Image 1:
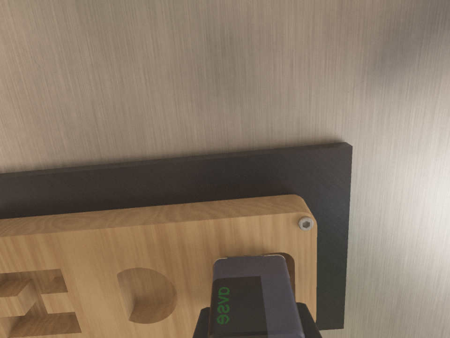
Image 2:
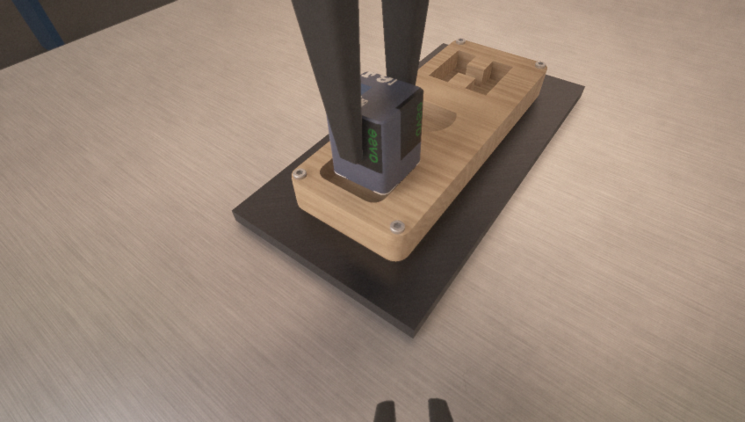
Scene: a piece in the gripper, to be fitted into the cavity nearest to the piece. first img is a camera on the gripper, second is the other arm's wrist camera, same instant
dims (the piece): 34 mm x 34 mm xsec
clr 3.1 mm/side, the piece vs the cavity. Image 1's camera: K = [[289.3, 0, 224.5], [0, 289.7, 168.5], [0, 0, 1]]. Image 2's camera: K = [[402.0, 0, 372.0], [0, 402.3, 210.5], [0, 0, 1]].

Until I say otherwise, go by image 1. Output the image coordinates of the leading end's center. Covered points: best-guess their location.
(251, 283)
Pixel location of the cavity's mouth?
(255, 288)
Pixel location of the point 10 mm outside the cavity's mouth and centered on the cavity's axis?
(257, 303)
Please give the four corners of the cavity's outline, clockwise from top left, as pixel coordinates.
(211, 257), (294, 251), (295, 316), (219, 321)
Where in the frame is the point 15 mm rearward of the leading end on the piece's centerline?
(253, 308)
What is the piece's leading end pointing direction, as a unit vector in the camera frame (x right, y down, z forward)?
[0.02, -0.37, 0.93]
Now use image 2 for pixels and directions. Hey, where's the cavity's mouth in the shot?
(368, 167)
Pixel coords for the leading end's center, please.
(377, 166)
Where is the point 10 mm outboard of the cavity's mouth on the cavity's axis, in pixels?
(367, 152)
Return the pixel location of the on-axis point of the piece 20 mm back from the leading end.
(376, 134)
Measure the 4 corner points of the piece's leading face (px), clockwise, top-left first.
(333, 172), (371, 140), (420, 160), (385, 196)
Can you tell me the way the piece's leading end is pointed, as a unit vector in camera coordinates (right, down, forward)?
[0.04, 0.69, 0.72]
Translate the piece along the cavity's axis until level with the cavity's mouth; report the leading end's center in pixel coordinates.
(377, 168)
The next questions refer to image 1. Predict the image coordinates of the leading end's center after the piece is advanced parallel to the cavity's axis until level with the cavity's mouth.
(250, 281)
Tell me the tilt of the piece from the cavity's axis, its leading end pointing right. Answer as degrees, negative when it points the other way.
2
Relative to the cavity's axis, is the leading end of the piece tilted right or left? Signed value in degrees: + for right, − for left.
2
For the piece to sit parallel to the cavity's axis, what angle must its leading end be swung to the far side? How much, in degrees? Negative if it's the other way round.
3
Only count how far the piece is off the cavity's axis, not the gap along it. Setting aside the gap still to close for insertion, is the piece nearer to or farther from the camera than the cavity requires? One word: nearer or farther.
nearer
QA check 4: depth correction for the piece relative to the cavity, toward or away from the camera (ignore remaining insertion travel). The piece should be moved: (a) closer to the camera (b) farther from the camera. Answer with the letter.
b
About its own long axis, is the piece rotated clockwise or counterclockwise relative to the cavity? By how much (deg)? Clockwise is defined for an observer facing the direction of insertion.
0 degrees
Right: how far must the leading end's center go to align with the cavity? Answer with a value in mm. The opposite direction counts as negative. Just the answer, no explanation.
1.7
